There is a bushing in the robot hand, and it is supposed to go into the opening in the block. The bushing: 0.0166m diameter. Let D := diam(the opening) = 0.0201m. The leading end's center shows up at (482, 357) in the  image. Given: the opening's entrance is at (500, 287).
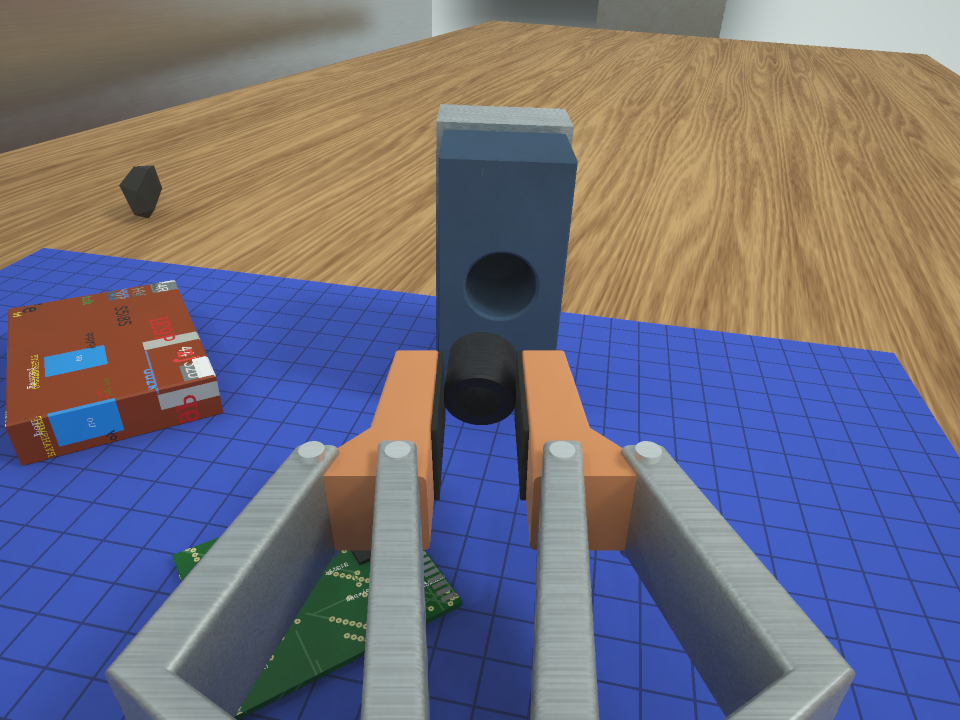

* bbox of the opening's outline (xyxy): [465, 254, 536, 318]
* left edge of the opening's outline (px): (465, 288)
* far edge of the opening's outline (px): (501, 318)
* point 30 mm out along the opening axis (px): (504, 341)
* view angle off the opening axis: 26.1°
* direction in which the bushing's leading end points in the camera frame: [0.06, -0.68, 0.73]
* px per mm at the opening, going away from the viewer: 3.2

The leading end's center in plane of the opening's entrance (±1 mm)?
no
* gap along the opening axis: 0.0322 m
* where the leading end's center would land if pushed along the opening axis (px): (482, 297)
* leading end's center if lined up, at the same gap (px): (504, 346)
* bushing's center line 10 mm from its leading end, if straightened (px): (483, 380)

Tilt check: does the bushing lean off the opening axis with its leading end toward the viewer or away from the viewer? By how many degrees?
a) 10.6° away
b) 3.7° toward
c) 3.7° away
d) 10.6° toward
d

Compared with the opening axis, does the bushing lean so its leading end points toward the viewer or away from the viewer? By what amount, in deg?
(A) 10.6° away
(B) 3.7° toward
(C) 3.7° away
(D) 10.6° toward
D

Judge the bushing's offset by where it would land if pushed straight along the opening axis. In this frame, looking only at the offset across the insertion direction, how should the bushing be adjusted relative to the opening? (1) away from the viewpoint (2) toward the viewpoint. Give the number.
2

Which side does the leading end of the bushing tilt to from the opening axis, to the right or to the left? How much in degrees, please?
3.9° right
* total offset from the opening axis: 0.0062 m
